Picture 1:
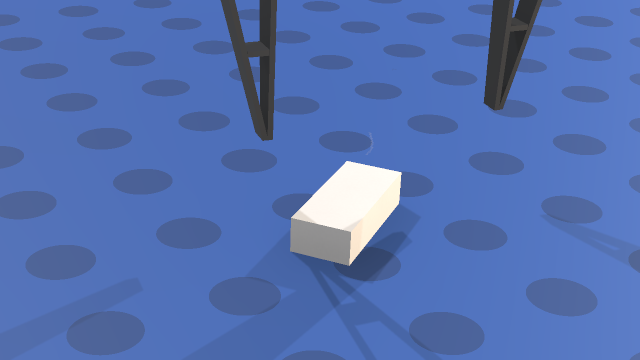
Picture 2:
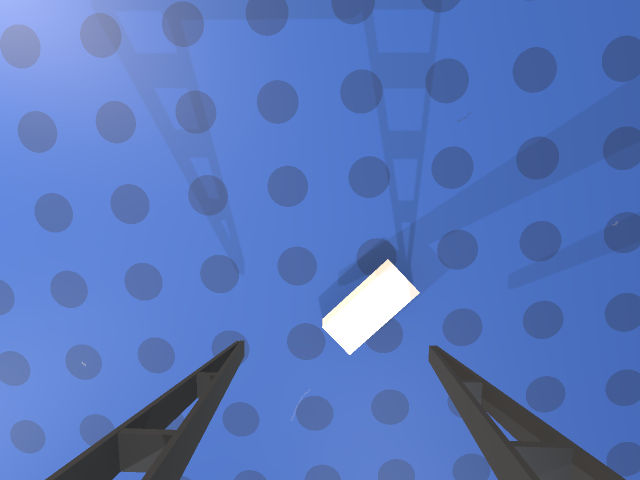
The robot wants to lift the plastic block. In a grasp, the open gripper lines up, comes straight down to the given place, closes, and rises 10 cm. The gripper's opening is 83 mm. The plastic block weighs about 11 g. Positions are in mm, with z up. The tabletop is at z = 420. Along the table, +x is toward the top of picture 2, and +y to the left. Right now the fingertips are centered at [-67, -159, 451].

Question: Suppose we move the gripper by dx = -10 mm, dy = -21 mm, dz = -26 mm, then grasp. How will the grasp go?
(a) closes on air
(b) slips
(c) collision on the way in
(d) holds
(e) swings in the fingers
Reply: b
